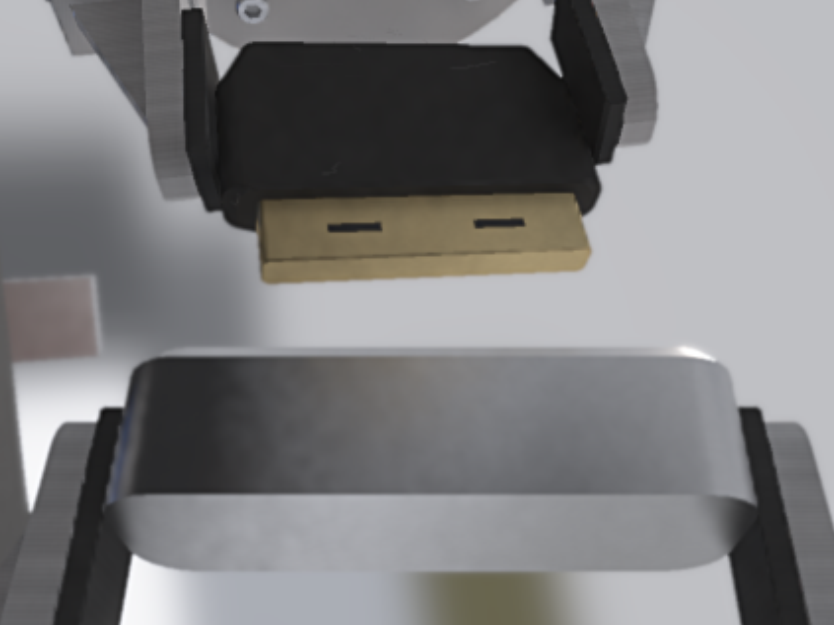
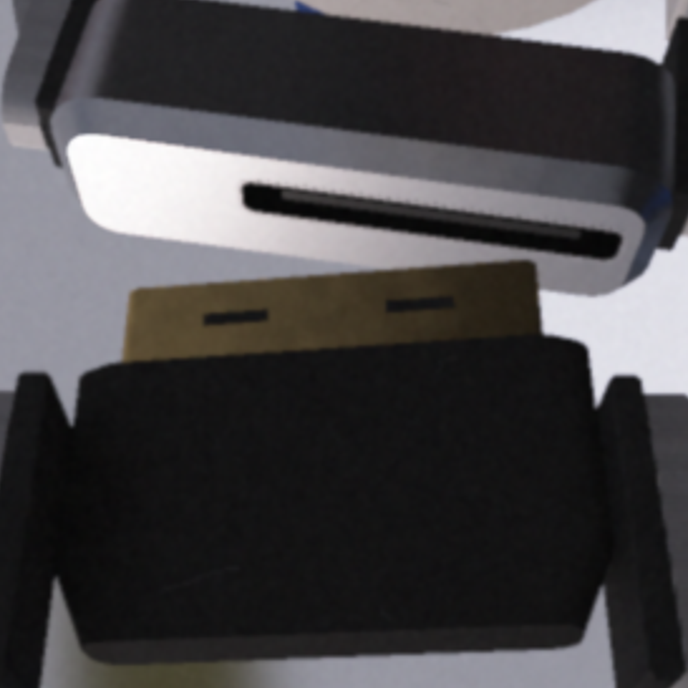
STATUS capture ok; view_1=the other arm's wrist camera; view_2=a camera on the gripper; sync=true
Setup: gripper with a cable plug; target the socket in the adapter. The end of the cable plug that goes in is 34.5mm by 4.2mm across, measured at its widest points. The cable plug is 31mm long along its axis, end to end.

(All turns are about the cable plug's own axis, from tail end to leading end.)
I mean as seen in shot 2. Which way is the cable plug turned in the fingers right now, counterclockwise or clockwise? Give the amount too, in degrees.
counterclockwise, 8 degrees
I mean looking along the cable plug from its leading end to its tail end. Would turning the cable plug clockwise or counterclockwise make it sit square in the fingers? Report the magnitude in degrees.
counterclockwise, 8 degrees
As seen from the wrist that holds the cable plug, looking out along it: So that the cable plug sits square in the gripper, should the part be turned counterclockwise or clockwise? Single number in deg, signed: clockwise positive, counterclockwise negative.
8
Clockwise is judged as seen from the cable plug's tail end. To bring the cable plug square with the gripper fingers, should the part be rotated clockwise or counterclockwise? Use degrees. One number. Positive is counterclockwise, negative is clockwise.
-8
